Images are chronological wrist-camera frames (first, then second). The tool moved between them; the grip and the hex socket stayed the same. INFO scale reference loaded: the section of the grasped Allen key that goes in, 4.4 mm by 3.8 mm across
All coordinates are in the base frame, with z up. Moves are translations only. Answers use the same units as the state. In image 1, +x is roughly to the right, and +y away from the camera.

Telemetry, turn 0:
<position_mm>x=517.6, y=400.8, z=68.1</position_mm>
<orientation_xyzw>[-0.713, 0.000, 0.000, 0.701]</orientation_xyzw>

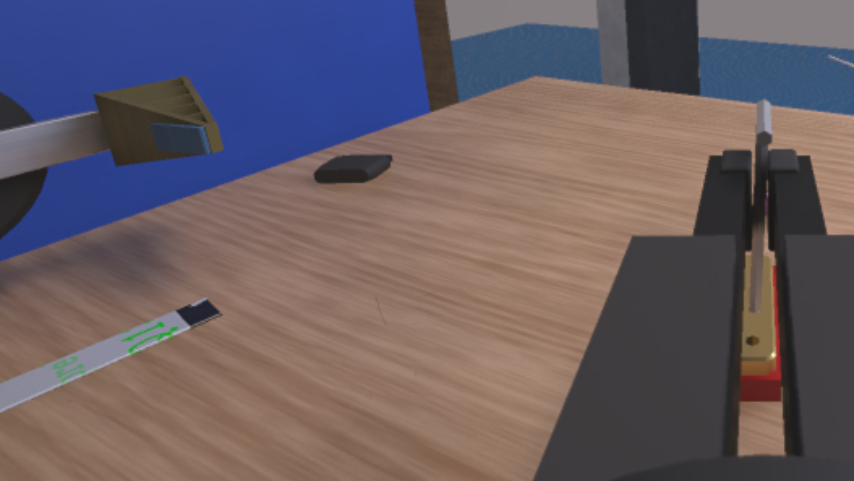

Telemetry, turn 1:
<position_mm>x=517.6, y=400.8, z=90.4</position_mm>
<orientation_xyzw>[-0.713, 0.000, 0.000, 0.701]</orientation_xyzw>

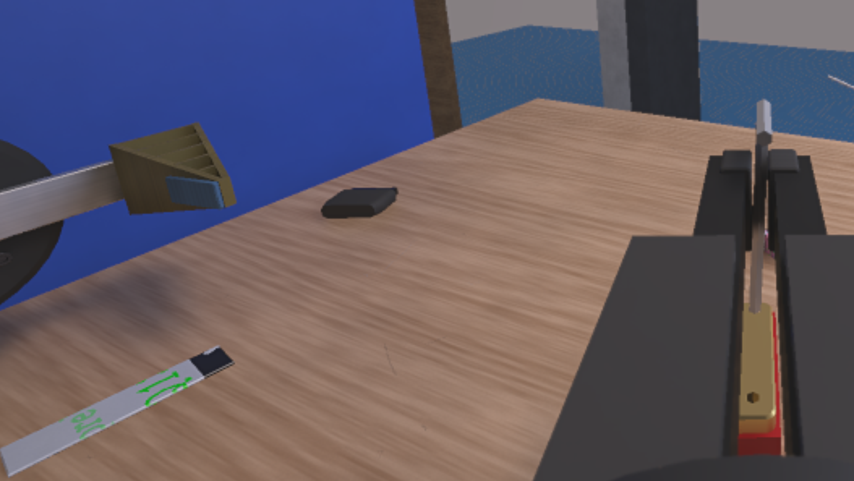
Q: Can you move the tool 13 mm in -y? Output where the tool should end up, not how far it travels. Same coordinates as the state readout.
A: x=517.6, y=387.8, z=90.4
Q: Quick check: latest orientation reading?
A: [-0.713, 0.000, 0.000, 0.701]
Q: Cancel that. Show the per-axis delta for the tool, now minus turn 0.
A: x=0.0, y=0.0, z=22.3
